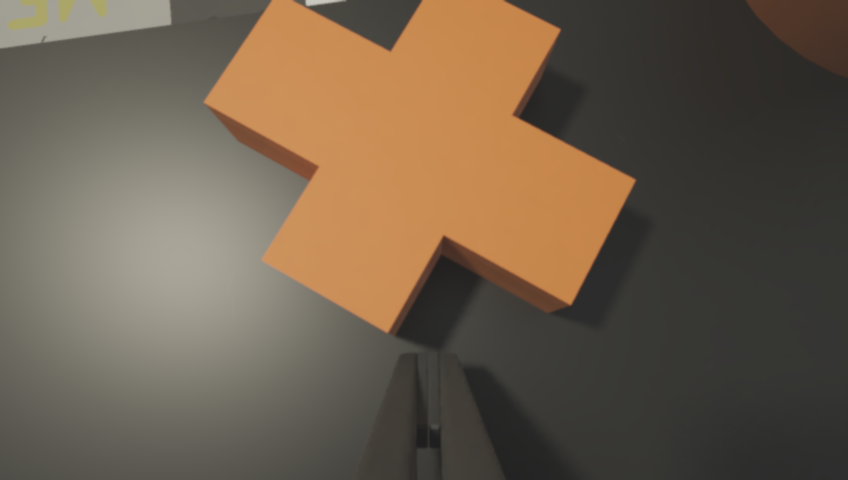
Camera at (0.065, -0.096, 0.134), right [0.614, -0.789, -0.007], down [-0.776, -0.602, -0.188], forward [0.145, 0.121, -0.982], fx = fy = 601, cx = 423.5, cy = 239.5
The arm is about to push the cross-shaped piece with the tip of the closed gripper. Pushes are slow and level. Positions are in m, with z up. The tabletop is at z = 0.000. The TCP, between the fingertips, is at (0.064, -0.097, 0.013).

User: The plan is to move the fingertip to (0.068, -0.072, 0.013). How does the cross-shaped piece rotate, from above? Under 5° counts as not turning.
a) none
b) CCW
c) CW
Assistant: c

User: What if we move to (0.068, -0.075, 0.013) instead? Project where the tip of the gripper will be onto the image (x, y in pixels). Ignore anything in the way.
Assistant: (354, 279)

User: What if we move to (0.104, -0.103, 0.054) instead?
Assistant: (636, 162)
